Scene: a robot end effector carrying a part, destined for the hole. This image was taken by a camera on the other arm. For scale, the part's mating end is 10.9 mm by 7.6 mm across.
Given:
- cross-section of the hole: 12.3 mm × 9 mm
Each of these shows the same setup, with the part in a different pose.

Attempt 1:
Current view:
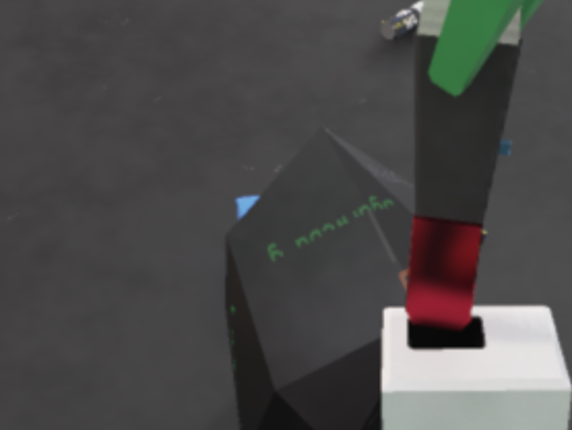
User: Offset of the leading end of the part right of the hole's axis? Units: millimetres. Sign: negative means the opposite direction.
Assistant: -1.2
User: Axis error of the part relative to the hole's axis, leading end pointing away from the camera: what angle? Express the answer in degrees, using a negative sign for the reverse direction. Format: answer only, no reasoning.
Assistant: -3.6
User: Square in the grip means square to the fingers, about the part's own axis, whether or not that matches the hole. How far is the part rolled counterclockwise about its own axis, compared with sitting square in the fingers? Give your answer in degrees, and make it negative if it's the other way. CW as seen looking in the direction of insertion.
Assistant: 16.2
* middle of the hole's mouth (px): [445, 332]
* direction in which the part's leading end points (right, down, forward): [-0.08, 0.91, 0.40]

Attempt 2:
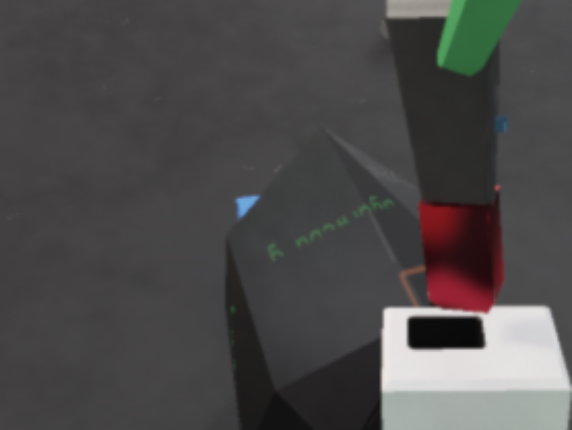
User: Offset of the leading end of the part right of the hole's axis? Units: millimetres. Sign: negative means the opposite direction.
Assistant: 3.5
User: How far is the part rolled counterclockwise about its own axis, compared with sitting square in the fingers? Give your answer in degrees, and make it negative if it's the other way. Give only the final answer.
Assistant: -31.8
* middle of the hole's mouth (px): [445, 332]
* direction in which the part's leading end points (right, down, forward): [0.10, 0.88, 0.46]

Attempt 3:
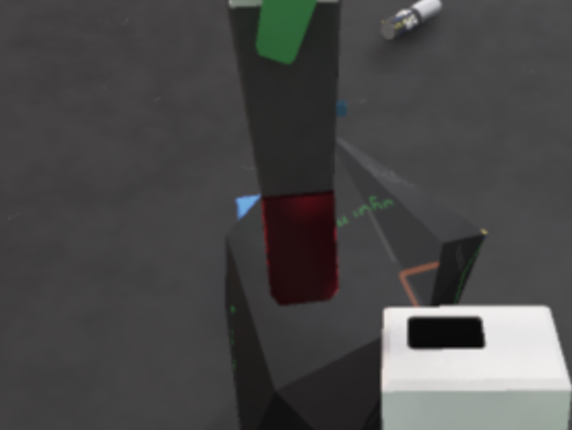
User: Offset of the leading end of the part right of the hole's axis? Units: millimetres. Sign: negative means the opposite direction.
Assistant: -23.3
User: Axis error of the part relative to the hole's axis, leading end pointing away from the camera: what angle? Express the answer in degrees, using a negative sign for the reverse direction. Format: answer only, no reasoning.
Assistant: 0.0
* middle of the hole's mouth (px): [445, 332]
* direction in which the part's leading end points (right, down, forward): [0.00, 0.89, 0.46]

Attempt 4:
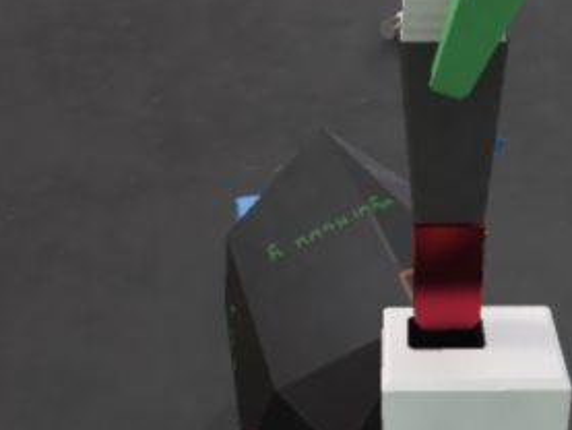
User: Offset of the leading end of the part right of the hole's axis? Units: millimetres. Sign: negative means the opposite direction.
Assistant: 0.0
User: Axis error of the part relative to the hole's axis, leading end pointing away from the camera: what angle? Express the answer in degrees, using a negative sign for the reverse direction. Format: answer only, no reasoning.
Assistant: 0.0
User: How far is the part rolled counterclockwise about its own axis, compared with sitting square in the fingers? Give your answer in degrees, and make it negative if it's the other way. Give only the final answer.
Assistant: 0.0
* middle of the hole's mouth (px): [445, 332]
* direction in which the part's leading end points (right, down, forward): [0.00, 0.89, 0.46]

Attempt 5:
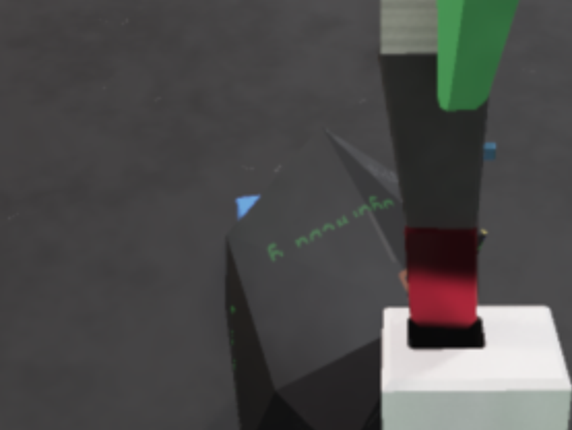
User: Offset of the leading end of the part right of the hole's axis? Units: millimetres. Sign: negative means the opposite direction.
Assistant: -0.2
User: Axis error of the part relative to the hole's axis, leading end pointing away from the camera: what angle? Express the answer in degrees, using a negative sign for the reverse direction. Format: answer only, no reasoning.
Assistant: 6.4
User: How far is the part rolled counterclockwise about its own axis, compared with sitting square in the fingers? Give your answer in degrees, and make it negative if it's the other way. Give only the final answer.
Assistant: -29.2
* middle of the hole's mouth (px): [445, 332]
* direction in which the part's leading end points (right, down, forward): [0.05, 0.83, 0.55]

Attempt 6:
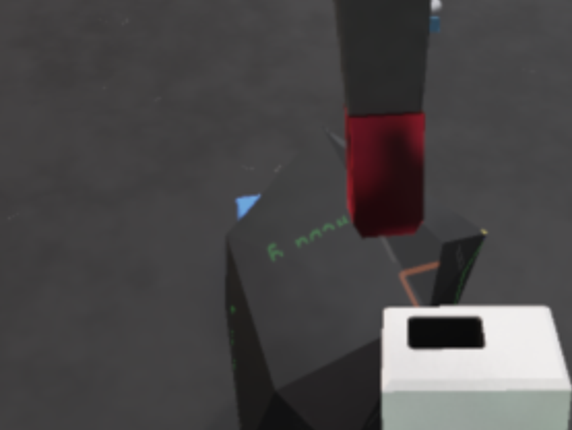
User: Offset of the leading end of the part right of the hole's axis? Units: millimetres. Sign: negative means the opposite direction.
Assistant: -9.8
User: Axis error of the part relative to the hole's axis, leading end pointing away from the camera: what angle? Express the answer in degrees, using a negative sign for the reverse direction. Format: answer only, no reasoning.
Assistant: -3.7
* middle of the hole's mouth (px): [445, 332]
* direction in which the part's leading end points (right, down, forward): [0.00, 0.92, 0.40]

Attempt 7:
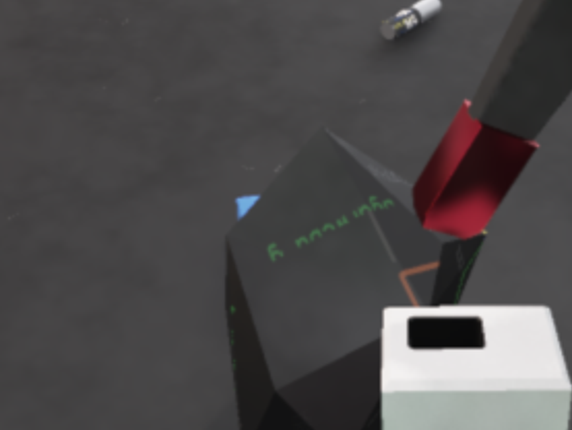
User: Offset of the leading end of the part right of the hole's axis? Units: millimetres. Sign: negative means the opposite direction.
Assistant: -1.5
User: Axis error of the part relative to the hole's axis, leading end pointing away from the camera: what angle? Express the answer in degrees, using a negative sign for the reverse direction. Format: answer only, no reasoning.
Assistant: -0.1
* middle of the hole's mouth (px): [445, 332]
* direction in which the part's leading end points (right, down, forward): [-0.47, 0.77, 0.42]

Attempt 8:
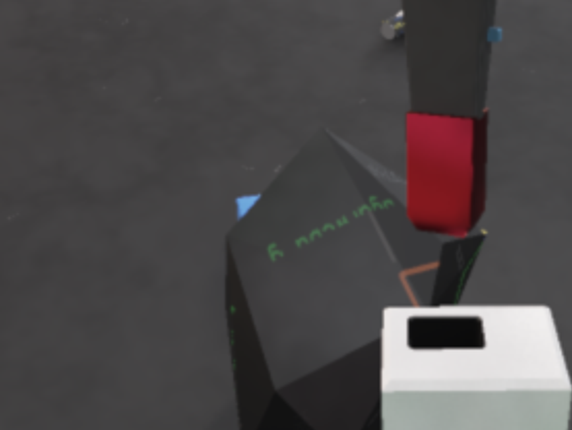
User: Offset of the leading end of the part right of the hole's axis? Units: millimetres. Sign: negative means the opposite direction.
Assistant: -0.3
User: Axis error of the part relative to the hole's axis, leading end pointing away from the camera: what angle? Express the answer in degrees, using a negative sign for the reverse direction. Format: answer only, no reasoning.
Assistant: -7.4
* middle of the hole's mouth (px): [445, 332]
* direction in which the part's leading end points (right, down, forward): [0.00, 0.94, 0.34]
